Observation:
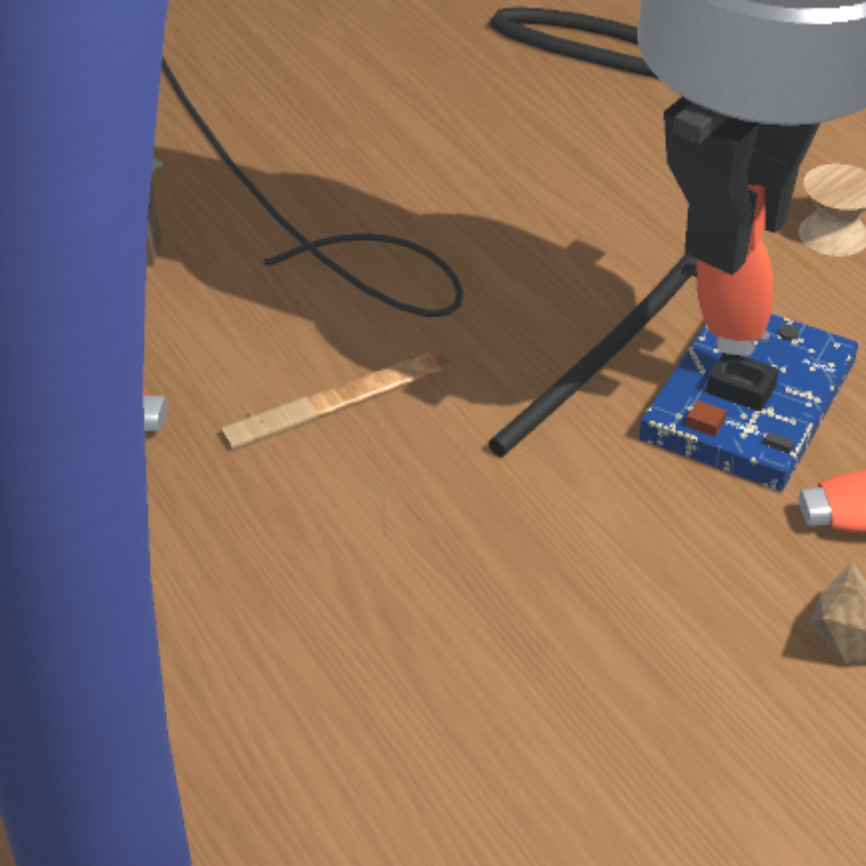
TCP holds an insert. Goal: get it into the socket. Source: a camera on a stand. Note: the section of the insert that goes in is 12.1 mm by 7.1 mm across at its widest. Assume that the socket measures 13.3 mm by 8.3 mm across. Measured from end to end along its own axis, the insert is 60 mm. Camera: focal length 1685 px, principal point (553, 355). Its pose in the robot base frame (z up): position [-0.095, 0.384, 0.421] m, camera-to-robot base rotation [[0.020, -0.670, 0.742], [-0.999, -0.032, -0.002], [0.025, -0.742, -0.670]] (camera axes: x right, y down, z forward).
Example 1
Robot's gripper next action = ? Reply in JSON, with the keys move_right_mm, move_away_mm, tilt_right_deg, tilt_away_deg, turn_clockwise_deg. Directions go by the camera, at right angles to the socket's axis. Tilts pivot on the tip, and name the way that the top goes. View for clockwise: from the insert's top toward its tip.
{"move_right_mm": 3.5, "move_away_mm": -6.3, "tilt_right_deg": 7, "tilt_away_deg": -2, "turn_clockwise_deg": 8}

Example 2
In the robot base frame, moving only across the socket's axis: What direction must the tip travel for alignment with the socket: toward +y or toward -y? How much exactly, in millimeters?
-y, 3 mm

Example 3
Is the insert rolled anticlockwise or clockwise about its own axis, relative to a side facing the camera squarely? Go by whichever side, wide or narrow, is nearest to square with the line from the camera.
Clockwise

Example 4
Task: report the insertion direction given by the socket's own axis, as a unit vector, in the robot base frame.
[0.00, 0.00, -1.00]

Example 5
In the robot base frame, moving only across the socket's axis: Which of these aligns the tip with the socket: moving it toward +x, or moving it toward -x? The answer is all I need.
-x

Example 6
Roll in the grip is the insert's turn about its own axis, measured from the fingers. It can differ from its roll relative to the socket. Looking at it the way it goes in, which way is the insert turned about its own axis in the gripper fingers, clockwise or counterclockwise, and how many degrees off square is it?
16° counterclockwise

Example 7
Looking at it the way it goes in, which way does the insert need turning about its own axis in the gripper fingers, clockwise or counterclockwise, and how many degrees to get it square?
16° clockwise

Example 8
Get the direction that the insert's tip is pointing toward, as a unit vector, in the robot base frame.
[-0.06, -0.11, -0.99]

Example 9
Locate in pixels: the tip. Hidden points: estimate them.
(736, 348)

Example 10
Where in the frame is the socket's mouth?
(743, 372)

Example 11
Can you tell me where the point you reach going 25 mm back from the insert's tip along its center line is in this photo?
(734, 286)

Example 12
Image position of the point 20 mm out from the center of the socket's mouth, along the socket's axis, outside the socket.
(750, 326)

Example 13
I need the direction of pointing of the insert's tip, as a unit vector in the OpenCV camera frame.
[0.09, 0.78, 0.62]

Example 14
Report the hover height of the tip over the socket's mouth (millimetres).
4 mm

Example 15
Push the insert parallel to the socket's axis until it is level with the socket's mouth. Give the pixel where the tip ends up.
(734, 358)

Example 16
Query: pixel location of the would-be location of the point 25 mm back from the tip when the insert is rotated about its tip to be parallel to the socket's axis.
(743, 289)
